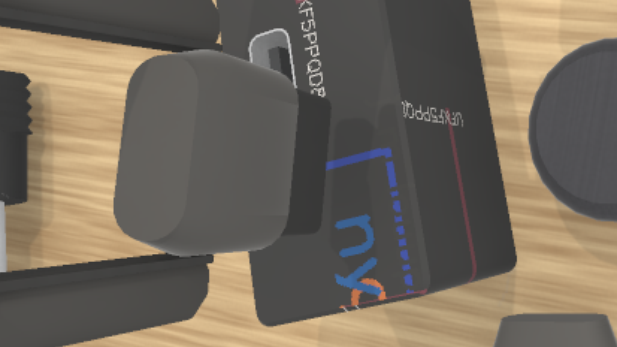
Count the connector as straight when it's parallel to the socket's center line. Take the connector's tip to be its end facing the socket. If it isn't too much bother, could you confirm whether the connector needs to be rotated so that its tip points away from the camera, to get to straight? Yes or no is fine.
No

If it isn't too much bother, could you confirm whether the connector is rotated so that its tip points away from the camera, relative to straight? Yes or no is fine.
Yes

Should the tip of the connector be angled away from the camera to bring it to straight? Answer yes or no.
no

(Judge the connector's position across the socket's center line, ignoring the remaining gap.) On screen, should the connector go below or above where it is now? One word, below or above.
above

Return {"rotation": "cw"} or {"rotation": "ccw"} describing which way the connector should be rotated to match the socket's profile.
{"rotation": "ccw"}

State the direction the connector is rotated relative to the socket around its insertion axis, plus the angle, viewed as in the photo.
clockwise, 14°

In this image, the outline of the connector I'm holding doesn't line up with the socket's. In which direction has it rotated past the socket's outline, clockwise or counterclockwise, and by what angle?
Clockwise, 14°.

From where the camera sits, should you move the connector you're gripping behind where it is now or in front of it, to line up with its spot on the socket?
Behind

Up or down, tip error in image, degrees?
Down 3°

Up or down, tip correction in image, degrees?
Up 3°

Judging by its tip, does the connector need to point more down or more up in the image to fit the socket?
up
